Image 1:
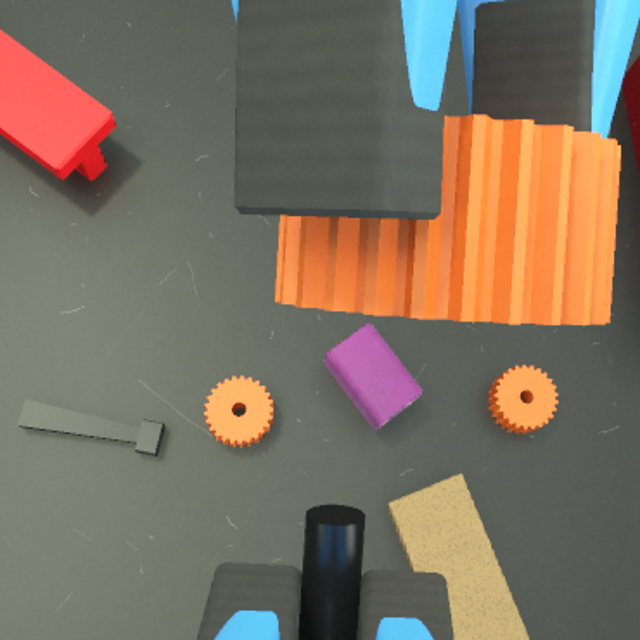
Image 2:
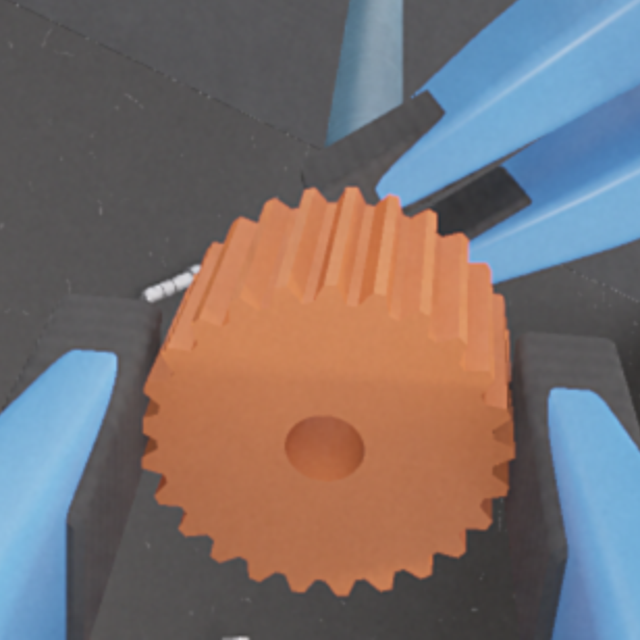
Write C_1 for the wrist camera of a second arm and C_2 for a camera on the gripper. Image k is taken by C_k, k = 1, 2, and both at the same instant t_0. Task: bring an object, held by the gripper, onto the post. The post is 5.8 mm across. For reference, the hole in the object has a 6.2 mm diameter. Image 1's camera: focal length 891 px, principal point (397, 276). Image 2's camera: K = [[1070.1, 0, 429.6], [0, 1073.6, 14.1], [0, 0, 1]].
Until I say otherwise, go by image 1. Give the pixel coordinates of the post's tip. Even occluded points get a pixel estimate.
(335, 514)
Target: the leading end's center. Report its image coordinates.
(440, 310)
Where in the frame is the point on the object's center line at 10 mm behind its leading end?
(447, 198)
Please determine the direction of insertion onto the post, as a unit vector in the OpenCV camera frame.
[-0.07, 0.99, 0.09]
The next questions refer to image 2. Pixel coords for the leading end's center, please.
(346, 331)
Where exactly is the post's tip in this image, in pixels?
(351, 299)
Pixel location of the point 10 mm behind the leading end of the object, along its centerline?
(332, 405)
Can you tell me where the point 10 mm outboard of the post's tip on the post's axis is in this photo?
(346, 351)
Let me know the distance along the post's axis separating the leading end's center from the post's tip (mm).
21
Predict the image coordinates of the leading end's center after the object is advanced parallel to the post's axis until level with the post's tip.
(356, 222)
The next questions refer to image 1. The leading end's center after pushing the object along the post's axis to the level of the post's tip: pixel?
(423, 539)
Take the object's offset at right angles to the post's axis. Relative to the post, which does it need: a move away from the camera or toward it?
away
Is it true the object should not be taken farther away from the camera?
No
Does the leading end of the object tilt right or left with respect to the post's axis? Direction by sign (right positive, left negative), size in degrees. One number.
0
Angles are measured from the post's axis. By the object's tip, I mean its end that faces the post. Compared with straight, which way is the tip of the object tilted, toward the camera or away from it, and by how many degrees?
Toward the camera, 4°
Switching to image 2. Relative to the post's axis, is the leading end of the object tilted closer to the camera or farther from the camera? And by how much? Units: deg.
2° closer
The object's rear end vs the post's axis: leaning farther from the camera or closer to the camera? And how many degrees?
2° farther
